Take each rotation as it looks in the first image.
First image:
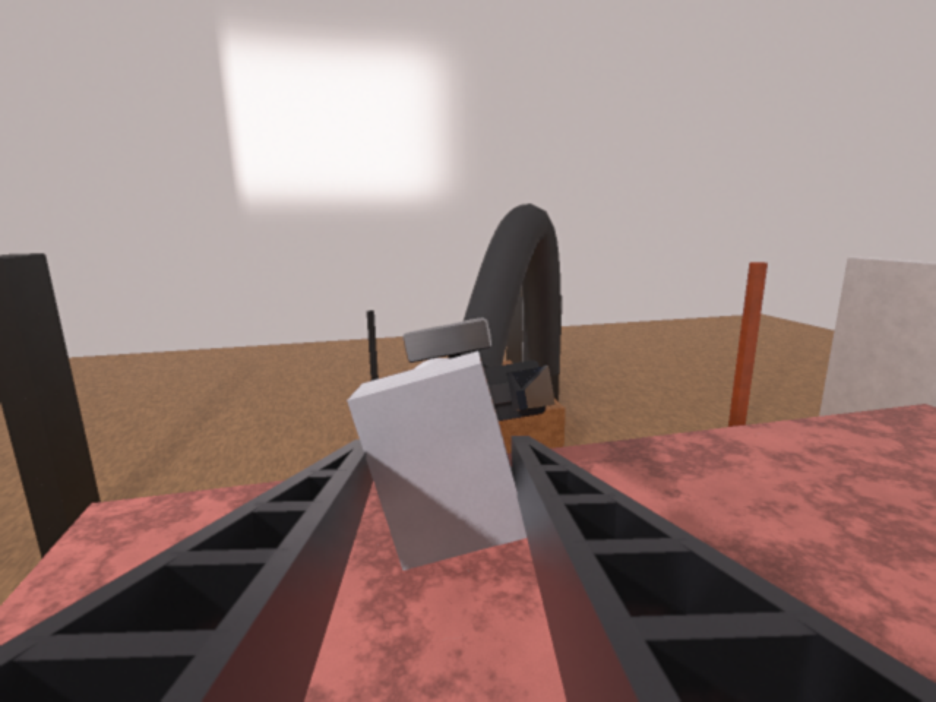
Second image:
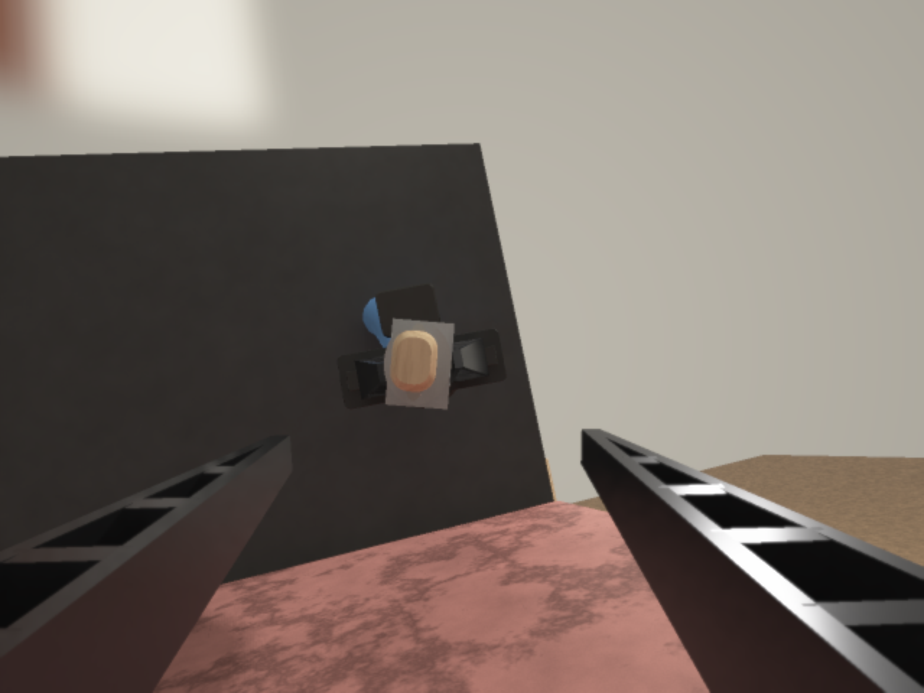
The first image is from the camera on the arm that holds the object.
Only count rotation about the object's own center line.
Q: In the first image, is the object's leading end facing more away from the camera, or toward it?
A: away
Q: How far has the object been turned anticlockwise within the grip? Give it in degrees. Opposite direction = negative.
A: 15
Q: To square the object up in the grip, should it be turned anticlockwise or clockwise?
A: clockwise
